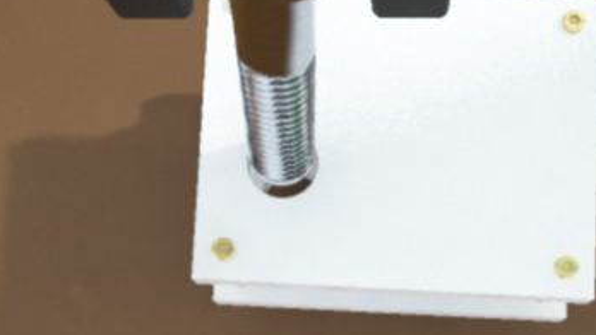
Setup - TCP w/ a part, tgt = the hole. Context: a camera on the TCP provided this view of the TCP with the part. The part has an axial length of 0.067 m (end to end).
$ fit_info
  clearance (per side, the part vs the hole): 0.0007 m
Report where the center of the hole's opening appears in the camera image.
(282,163)
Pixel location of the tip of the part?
(281,157)
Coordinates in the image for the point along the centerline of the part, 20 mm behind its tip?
(278,98)
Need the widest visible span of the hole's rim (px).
72
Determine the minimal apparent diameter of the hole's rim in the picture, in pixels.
69
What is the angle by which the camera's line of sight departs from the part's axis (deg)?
27
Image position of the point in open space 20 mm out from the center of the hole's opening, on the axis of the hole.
(271,122)
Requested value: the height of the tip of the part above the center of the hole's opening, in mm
2.5
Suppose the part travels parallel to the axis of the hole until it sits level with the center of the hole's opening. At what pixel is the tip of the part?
(283,161)
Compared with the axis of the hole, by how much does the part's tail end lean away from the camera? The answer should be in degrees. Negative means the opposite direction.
7
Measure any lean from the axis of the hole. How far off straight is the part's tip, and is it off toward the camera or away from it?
7°, toward the camera
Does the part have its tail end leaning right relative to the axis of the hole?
Yes
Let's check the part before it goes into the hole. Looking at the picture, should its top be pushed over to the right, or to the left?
Left
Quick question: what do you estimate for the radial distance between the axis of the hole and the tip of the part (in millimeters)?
0.3
